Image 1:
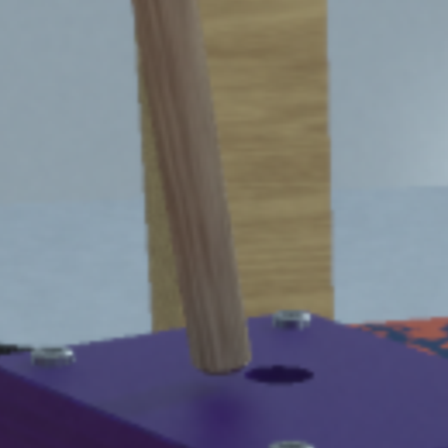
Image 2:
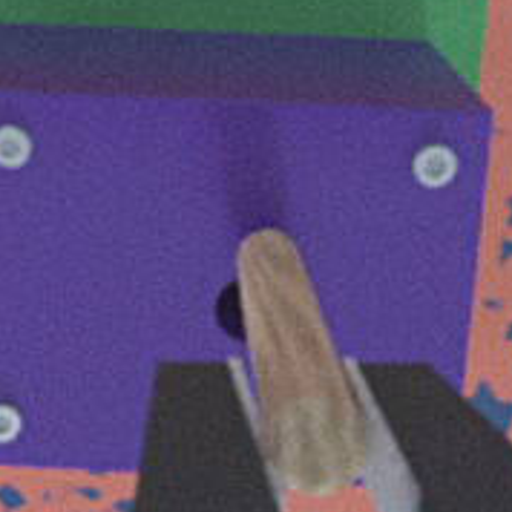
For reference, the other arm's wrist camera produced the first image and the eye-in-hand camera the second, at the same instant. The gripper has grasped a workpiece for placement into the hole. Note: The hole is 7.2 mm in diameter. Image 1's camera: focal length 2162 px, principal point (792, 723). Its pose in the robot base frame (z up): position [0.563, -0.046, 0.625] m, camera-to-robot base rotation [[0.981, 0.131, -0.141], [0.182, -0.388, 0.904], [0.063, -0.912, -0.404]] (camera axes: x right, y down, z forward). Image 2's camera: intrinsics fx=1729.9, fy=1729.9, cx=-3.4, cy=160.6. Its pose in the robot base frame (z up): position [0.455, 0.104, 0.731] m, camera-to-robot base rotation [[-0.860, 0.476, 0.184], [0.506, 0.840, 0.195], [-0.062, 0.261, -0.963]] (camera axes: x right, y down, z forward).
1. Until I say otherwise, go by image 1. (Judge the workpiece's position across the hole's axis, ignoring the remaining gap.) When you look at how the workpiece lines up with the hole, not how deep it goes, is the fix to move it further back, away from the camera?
Yes
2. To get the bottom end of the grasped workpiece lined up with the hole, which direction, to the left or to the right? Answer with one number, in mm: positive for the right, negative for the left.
6
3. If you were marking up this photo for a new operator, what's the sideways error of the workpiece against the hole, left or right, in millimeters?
Left, 6 mm
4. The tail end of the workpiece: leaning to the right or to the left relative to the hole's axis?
Left
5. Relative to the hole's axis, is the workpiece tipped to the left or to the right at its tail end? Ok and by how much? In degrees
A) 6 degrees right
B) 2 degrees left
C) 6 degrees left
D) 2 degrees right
C
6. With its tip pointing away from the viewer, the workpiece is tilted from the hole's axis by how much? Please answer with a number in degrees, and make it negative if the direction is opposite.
8
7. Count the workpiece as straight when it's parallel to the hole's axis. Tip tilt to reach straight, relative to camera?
8° toward the camera.
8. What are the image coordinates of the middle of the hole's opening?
(279, 374)
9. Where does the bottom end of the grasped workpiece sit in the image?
(222, 367)
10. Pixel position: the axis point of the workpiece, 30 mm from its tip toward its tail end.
(176, 76)
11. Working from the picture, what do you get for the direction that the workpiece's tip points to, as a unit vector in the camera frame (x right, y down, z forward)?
[0.00, 0.84, 0.54]
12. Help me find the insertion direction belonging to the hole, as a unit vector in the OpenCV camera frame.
[-0.06, 0.91, 0.40]
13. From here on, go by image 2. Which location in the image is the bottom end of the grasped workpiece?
(267, 258)
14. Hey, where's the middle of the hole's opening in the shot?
(249, 309)
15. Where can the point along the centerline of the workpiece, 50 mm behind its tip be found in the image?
(295, 367)
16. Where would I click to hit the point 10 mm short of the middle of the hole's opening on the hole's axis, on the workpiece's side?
(257, 345)
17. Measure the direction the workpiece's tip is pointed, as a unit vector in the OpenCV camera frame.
[0.11, -0.10, 0.99]
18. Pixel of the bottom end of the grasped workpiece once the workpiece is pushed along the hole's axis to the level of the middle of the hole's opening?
(266, 254)
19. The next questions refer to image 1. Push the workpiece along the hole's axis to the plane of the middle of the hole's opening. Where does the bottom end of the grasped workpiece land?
(223, 380)
